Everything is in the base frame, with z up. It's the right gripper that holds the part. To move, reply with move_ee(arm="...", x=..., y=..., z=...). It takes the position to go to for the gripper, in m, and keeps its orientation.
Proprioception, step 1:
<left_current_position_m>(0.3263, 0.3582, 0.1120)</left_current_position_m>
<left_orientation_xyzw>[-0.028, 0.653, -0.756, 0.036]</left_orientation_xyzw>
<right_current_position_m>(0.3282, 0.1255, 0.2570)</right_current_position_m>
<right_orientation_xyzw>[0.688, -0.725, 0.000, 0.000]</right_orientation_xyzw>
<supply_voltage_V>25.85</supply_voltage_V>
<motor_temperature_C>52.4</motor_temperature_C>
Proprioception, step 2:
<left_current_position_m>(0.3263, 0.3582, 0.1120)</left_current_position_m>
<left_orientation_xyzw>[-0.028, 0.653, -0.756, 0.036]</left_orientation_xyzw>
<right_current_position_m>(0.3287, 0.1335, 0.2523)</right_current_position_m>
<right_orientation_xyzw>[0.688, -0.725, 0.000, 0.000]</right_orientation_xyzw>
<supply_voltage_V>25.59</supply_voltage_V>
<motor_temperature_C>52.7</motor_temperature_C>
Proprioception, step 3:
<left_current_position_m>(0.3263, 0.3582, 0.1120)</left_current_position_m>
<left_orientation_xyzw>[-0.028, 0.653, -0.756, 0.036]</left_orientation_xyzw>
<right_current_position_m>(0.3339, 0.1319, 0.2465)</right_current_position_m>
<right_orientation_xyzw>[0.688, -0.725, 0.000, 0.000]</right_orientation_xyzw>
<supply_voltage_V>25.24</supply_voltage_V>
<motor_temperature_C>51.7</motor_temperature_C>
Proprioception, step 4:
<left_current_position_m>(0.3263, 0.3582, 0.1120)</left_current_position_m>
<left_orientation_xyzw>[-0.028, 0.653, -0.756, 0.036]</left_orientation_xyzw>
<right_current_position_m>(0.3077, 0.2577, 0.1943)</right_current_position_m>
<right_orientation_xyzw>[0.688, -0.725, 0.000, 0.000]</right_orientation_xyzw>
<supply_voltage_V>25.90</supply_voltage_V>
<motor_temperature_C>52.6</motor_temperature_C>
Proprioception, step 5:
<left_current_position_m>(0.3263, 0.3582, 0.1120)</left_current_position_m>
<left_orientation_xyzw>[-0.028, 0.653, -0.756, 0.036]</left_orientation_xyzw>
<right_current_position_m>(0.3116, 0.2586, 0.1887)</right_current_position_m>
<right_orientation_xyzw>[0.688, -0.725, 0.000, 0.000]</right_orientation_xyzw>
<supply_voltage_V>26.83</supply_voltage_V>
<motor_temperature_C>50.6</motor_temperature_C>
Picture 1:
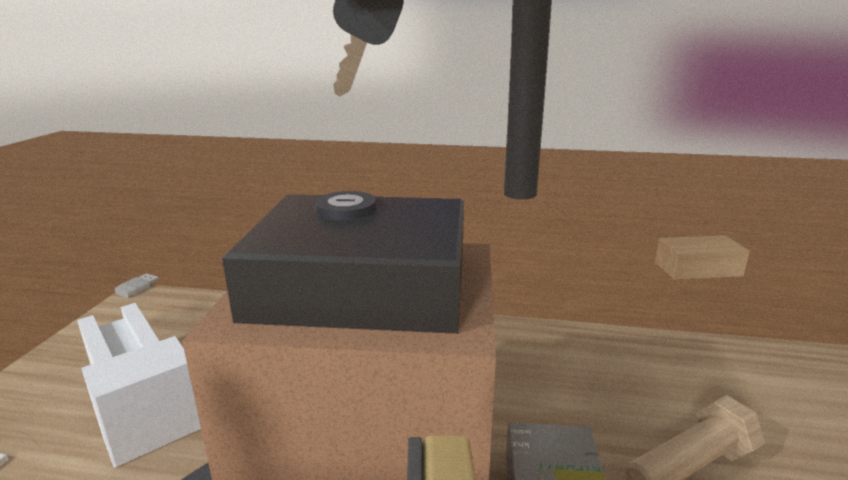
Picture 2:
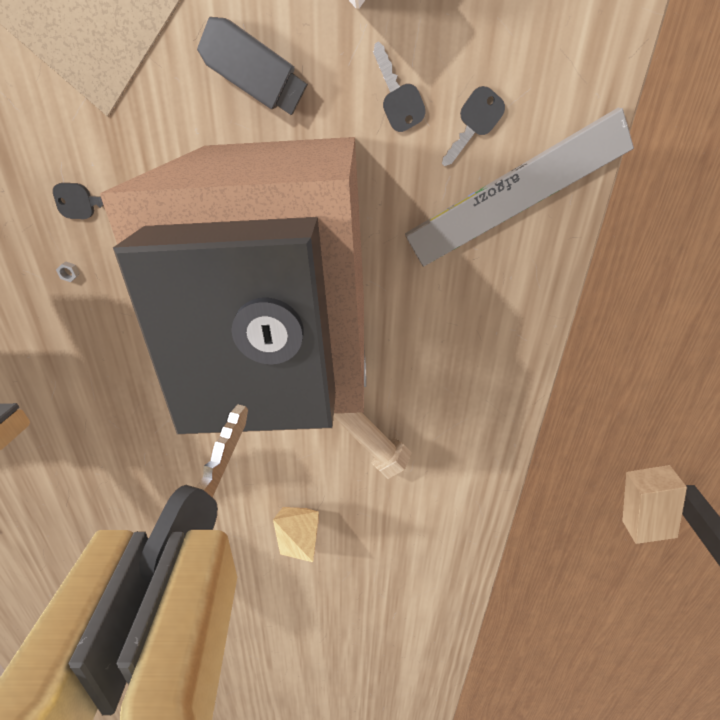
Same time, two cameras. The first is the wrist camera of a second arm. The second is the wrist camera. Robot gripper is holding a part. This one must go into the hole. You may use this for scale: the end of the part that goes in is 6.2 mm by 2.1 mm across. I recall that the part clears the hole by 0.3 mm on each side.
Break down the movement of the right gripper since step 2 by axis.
(-0.0171, 0.1251, -0.0636)
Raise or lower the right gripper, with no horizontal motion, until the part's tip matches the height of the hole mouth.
move_ee(arm="right", x=0.3116, y=0.2586, z=0.1524)
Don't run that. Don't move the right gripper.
move_ee(arm="right", x=0.3116, y=0.2586, z=0.1887)
